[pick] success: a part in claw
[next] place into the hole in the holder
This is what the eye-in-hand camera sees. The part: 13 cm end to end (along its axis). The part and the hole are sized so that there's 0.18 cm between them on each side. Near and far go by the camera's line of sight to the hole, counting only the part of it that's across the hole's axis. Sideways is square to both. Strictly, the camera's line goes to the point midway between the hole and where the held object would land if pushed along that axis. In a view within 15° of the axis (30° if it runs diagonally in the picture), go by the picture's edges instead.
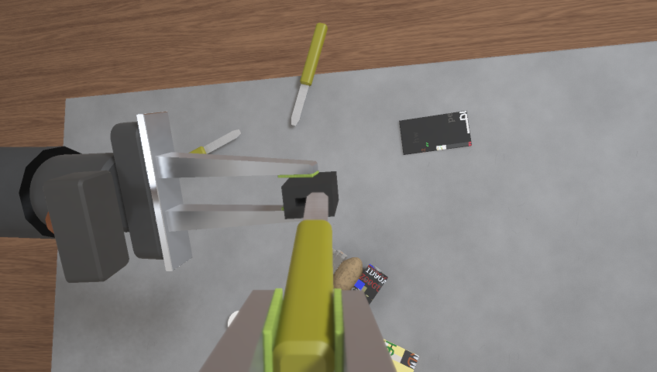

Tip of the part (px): (317, 193)
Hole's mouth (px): (307, 201)
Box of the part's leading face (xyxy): [312, 192, 323, 193]
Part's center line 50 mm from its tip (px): (314, 229)
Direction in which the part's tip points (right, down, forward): [0.00, -0.28, 0.96]
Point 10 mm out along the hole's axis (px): (305, 206)
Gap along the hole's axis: 11 mm
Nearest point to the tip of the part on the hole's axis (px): (304, 207)
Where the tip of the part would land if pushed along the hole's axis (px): (320, 187)
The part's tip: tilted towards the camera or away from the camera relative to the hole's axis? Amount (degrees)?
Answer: 0°
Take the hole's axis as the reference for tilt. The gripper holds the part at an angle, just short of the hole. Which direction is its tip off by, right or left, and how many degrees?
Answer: Left, 6 degrees
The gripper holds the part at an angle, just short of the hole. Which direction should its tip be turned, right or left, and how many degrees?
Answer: Right, 6 degrees
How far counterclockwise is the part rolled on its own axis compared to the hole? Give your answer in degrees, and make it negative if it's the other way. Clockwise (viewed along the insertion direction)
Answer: -5
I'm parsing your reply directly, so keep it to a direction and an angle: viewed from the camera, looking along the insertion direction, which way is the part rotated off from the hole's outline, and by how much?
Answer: clockwise 5°
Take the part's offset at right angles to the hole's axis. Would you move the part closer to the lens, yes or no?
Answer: No
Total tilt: 6°
